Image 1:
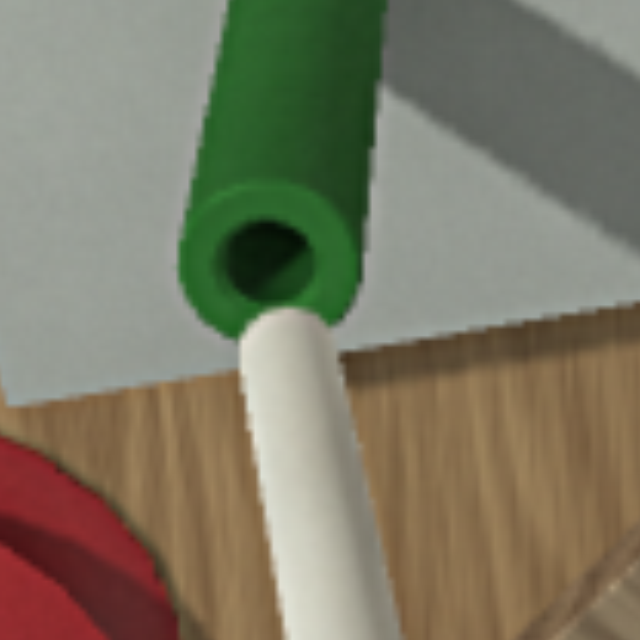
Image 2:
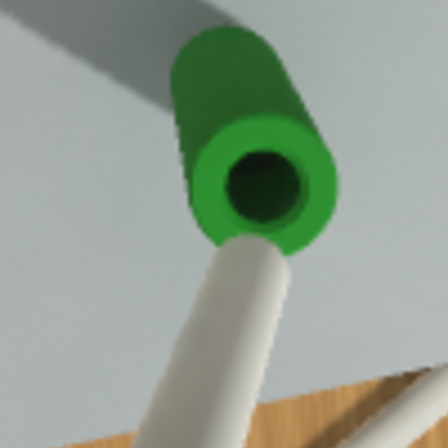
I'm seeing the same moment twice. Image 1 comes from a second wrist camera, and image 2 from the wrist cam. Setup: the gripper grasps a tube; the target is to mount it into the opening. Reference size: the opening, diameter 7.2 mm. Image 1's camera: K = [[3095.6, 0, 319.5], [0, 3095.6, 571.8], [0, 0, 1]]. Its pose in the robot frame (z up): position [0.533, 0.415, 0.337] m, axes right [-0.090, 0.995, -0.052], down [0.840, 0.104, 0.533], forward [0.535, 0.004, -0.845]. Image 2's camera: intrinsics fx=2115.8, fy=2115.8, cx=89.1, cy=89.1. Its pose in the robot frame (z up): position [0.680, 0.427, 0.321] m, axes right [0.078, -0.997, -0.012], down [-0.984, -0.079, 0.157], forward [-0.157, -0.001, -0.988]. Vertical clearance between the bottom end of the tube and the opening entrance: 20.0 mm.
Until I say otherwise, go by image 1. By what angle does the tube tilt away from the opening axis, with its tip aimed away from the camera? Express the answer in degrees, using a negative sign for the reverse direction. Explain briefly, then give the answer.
Tip at [287, 352]
30 mm back along its center line: [330, 571]
If it were straight, that would be at [258, 577]
The difference has a component of 13.5 px toward the camera
At about 13.44 px/mm, that's 13.5 / 13.44 = 1.0 mm
Its tail end leans asin(1.0 / 30) = 2° that way, so its tip points away from the camera
Final answer: 2

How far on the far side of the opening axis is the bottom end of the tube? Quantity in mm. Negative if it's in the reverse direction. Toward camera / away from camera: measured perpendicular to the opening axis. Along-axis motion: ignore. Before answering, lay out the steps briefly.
Image 1: tip at [287, 352], opening at [269, 268]
Image 2: tip at [248, 274], opening at [263, 188]
Let g be the gap along the axis, d the offset away from image 1's camera, and s the offset to the right in image 1
s ≈ 2.2 mm
In image 1 it looks 5.7 mm out along the axis: 0.45 g + 0.89 d - 0.01 s = 5.7
In image 2 it looks 6.6 mm out along the axis: 0.21 g - 0.88 d - 0.43 s = 6.6
Solving: g = 20.2 mm, d = -3.8 mm
Final answer: -3.8

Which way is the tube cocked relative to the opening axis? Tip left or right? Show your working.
Tip at [287, 352]
30 mm back along its center line: [330, 571]
If it were straight, that would be at [258, 577]
The difference has a component of 70.6 px right
At about 15.92 px/mm, that's 70.6 / 15.92 = 4.4 mm
Its tail end leans asin(4.4 / 30) = 8° that way, so its tip points left
Final answer: left

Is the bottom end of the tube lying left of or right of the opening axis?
right
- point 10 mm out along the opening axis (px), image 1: [260, 328]
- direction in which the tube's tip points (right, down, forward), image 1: [-0.10, -0.52, 0.85]
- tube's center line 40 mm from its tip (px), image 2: [195, 425]
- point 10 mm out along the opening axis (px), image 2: [270, 210]
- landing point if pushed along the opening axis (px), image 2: [235, 223]
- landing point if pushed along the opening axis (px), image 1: [303, 228]
